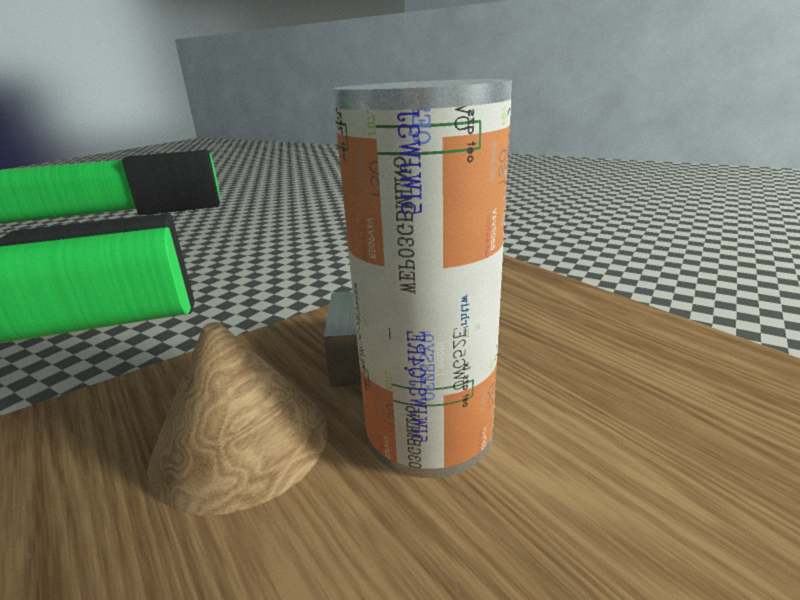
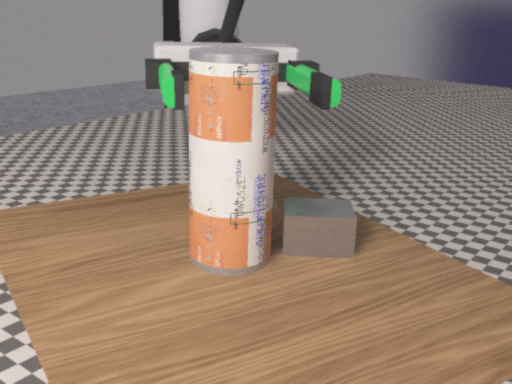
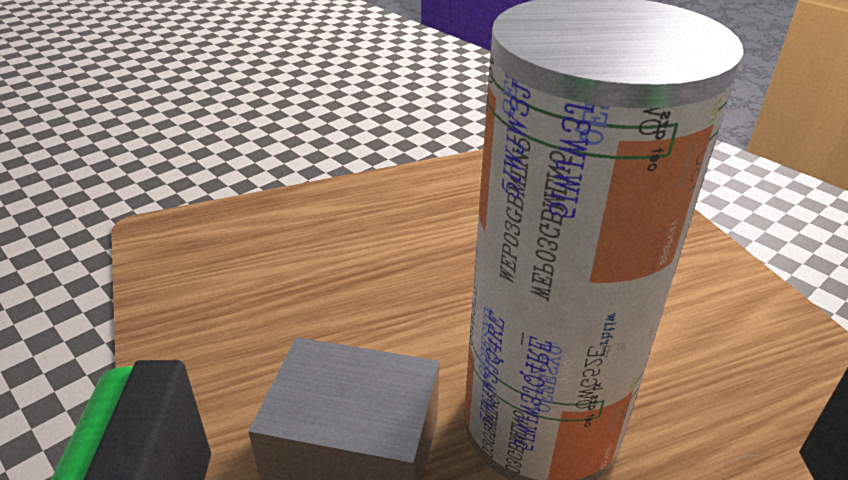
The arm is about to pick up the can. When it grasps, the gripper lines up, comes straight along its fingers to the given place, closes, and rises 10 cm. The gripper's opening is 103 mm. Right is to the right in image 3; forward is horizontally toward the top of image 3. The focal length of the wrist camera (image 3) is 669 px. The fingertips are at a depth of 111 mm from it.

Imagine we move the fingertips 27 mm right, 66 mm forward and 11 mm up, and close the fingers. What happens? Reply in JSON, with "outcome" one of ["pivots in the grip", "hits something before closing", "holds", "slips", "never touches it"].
{"outcome": "holds"}

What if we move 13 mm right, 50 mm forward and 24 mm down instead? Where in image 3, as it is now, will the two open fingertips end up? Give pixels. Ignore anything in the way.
[327, 308] and [743, 308]

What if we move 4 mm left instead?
[175, 409] and [797, 407]

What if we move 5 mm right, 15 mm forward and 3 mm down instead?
[253, 352] and [805, 351]

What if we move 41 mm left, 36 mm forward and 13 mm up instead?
[22, 217] and [550, 218]
